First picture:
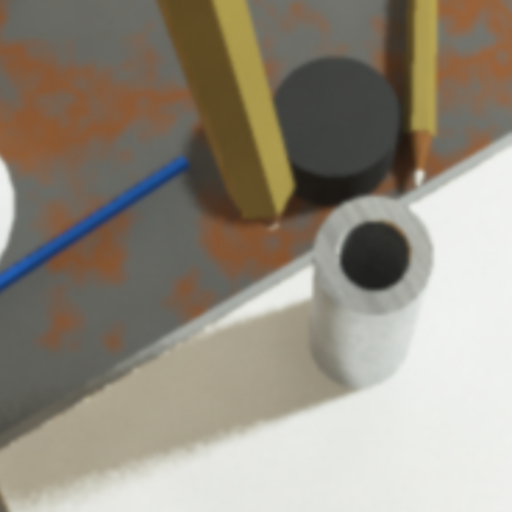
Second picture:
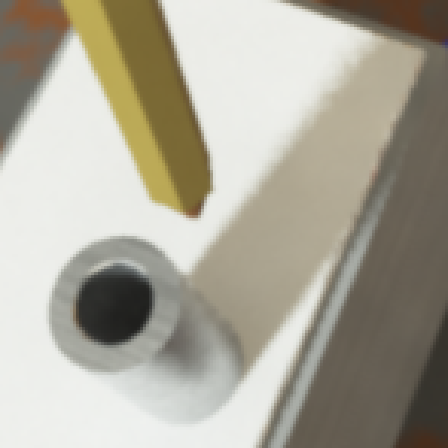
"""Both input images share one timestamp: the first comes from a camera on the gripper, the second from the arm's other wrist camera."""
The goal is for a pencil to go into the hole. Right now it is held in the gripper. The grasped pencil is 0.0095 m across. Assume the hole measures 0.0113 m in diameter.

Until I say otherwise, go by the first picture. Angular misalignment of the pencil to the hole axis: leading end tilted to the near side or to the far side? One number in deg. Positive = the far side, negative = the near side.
0
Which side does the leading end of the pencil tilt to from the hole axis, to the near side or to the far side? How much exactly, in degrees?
0°
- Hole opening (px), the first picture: (374, 254)
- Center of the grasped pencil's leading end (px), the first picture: (272, 226)
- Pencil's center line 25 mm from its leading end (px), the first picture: (253, 164)
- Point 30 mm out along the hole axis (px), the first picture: (386, 185)
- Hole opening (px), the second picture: (114, 303)
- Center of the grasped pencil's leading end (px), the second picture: (196, 218)
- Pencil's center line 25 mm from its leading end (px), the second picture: (171, 151)
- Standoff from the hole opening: 10.4 mm
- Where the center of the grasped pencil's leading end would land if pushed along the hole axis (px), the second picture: (212, 238)
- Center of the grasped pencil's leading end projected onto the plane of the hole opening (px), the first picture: (272, 248)
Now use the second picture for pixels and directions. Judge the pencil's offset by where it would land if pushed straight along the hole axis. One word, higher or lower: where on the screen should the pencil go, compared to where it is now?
lower
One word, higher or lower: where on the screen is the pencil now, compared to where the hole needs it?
higher
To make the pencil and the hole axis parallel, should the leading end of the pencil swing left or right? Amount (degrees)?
Right, 5°
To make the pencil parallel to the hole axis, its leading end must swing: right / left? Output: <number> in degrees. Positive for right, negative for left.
5
